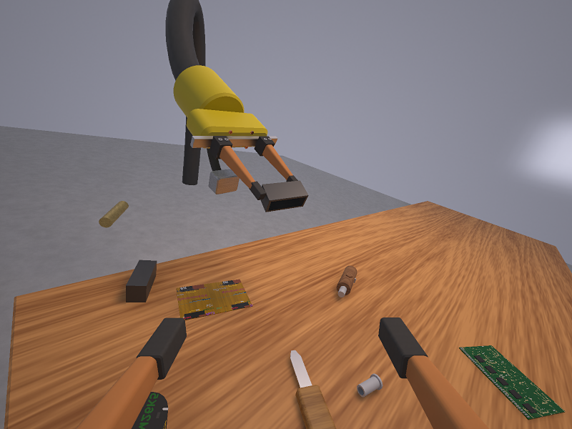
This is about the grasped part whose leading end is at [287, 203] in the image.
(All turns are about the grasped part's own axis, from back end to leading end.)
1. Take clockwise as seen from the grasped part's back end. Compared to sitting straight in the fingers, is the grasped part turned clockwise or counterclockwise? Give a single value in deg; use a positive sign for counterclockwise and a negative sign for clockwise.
-12
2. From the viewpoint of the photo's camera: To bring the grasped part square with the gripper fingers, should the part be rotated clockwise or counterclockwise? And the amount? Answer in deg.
clockwise, 12 deg
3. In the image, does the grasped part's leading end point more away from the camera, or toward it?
toward
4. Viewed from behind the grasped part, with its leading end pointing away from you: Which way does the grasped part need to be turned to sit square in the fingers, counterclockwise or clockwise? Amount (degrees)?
counterclockwise, 12 deg
